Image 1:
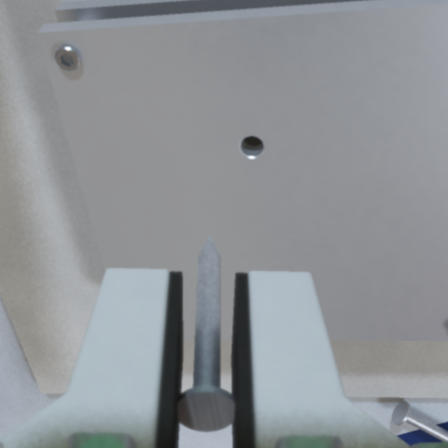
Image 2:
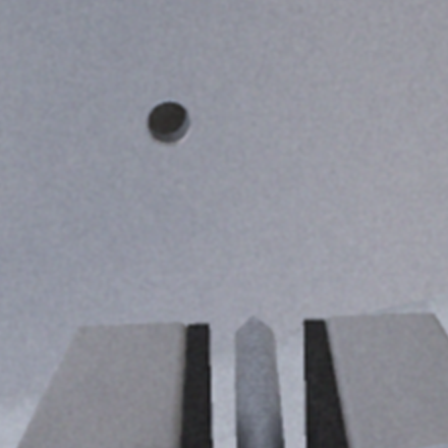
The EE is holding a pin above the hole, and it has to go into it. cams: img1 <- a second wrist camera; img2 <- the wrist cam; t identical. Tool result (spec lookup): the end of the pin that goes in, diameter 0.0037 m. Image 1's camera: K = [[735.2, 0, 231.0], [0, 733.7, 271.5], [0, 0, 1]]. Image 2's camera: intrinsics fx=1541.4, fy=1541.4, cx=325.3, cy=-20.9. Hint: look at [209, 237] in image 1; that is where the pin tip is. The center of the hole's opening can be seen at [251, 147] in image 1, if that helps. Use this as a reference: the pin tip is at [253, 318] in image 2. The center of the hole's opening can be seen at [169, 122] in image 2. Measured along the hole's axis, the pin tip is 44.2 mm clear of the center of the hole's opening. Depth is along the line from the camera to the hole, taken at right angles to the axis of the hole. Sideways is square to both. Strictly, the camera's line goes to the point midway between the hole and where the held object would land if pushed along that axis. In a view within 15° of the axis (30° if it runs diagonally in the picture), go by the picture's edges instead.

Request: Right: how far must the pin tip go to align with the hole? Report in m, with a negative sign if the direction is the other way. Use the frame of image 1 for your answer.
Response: 0.0045

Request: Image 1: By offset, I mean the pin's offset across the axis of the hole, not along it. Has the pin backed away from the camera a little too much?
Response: No

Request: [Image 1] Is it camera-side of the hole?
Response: Yes.

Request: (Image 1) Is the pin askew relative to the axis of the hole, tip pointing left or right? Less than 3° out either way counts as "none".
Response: Left

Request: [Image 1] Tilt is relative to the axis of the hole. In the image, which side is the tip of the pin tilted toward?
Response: Left

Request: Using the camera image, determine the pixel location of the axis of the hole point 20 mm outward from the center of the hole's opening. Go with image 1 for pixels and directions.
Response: [242, 198]

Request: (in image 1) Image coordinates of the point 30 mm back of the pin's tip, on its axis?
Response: [207, 372]

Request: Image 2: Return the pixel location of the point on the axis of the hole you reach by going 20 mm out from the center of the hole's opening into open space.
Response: [186, 166]

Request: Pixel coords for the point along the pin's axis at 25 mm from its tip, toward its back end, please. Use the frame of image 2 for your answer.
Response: [260, 438]

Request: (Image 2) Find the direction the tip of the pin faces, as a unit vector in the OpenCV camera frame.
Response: [-0.07, -0.14, 0.99]

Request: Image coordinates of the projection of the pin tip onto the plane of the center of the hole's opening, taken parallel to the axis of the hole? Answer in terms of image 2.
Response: [200, 188]

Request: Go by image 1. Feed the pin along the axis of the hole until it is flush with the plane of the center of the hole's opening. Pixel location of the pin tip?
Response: [237, 112]
